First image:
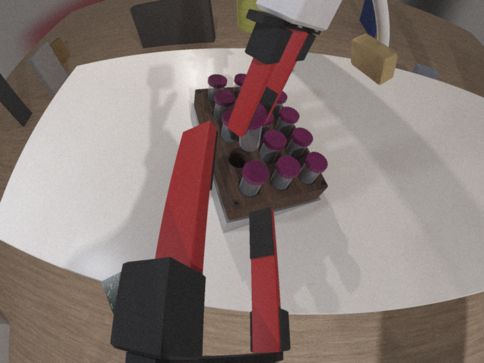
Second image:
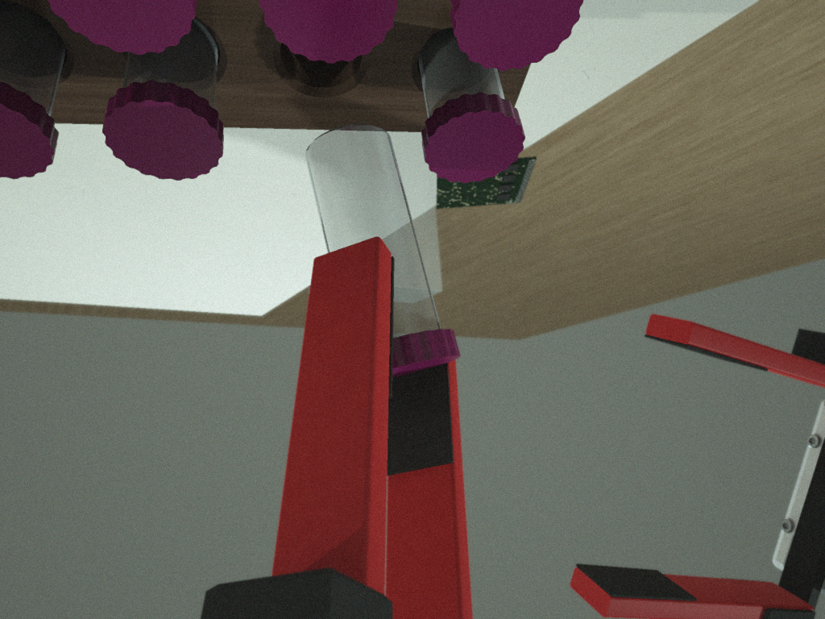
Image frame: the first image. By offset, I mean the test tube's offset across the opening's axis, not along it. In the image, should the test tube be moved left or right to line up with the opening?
Left

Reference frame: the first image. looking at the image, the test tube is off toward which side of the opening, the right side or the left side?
the right side

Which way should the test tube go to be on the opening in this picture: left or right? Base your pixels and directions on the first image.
left

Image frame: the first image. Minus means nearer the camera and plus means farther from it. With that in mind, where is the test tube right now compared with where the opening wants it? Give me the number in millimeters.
-2.1 mm

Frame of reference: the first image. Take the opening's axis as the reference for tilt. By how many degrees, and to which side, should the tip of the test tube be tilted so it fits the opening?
7.1° to the left

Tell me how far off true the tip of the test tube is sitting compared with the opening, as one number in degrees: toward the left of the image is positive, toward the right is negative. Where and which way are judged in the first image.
-7.1°

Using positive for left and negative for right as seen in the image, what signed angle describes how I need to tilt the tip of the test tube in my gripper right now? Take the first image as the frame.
7.1°

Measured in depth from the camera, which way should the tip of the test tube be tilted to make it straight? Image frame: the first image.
Toward the camera

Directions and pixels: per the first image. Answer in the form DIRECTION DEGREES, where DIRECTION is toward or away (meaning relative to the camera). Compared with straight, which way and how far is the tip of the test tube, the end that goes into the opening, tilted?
away 17.2

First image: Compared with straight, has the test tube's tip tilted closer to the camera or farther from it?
Farther from the camera.
